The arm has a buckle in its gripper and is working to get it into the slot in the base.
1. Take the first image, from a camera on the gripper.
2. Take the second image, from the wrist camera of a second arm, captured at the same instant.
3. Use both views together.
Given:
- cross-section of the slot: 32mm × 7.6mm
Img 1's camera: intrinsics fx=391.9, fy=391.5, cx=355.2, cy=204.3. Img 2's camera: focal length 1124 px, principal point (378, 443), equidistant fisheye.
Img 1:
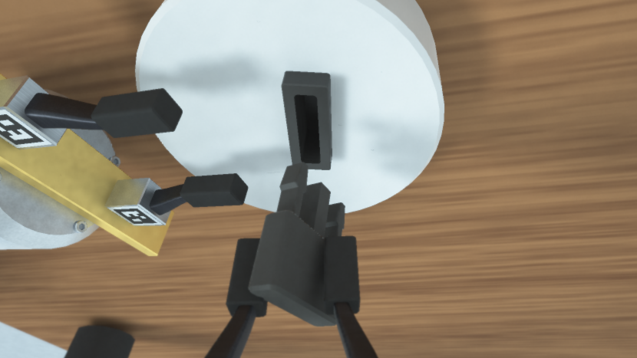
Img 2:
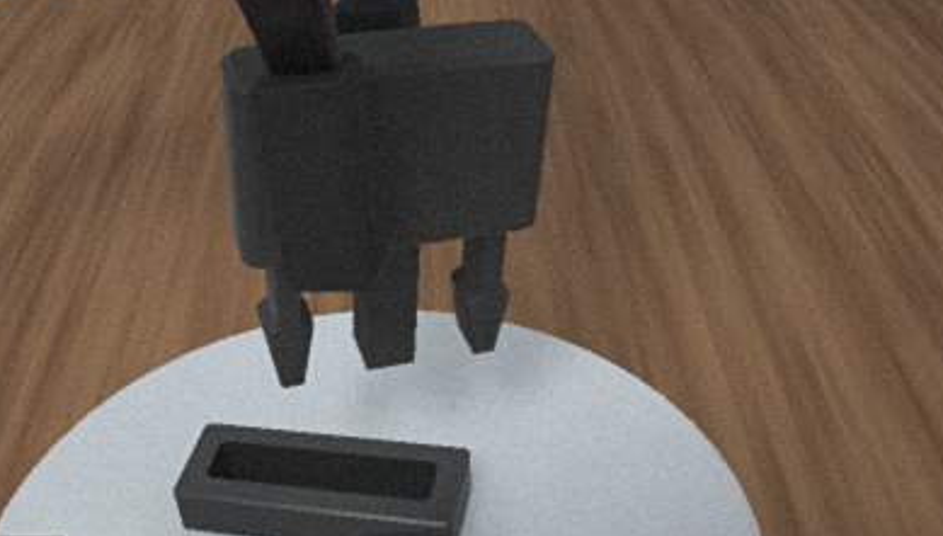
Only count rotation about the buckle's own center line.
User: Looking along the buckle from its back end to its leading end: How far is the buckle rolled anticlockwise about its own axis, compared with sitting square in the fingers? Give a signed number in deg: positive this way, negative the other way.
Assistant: +29
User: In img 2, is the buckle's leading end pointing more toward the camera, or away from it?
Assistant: Away
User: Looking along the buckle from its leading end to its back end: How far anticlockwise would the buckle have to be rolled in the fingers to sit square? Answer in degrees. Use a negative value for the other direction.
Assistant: +29
